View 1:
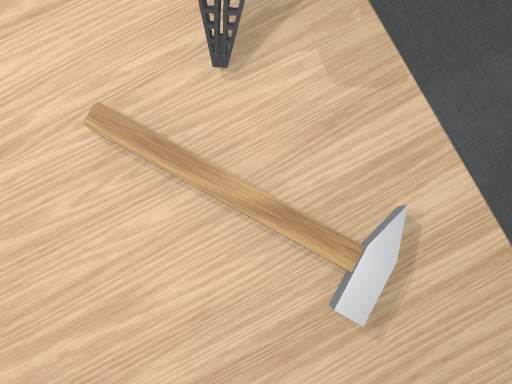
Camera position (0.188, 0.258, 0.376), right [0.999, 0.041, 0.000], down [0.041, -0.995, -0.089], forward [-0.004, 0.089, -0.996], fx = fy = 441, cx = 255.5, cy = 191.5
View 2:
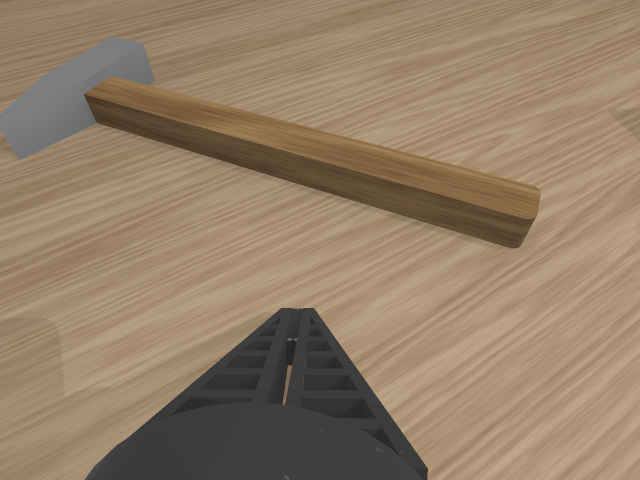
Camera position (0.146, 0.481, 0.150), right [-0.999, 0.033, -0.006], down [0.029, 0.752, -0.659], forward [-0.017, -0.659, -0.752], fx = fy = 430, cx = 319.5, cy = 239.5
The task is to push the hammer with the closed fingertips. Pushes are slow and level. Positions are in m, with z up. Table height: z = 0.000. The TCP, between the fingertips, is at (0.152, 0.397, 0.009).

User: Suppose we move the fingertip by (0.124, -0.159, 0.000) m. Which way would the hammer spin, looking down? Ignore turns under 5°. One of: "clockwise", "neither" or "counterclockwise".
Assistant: neither

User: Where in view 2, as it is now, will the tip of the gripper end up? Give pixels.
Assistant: (95, 100)
